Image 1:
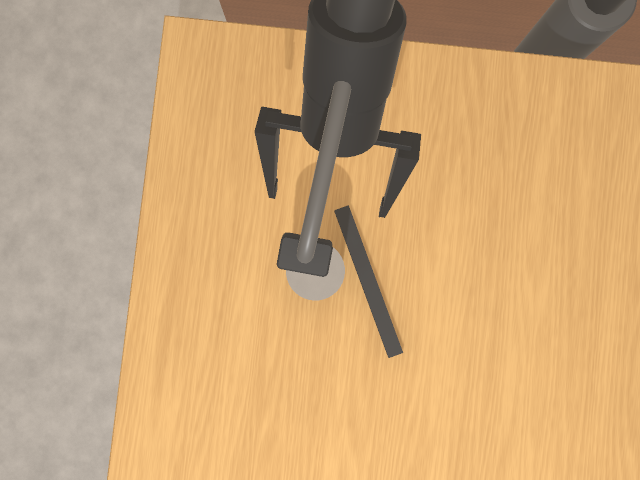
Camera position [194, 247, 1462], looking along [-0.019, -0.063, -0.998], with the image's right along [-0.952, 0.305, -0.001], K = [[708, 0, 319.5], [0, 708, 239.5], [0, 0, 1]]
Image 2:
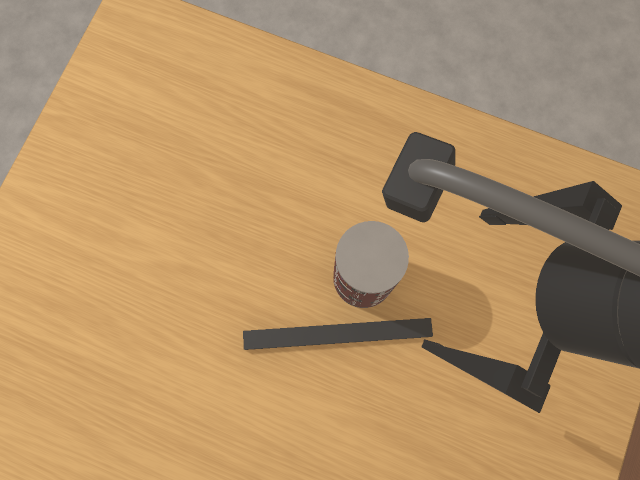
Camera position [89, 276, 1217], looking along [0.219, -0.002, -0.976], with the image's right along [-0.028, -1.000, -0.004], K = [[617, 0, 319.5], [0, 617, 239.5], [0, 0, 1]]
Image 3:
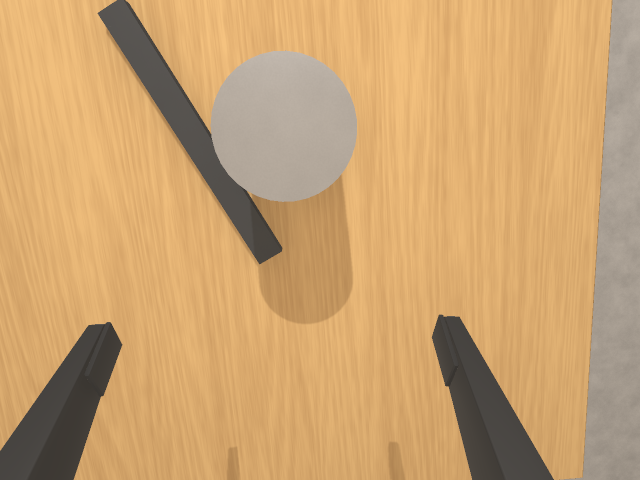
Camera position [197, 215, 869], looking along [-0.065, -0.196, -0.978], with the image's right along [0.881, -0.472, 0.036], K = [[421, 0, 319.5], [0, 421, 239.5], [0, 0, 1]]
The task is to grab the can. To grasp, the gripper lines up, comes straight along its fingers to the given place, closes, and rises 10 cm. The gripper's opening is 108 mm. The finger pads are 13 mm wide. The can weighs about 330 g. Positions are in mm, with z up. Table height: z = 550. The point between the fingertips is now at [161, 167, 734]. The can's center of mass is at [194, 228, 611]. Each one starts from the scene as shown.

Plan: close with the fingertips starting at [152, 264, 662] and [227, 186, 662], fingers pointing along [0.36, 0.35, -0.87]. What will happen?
It's held firmly, and lifts cleanly.

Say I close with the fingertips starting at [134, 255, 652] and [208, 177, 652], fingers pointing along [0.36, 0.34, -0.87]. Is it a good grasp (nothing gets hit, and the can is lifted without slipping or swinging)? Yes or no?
No

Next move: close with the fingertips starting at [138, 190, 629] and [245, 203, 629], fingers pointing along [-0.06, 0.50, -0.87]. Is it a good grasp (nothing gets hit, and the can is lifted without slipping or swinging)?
No.
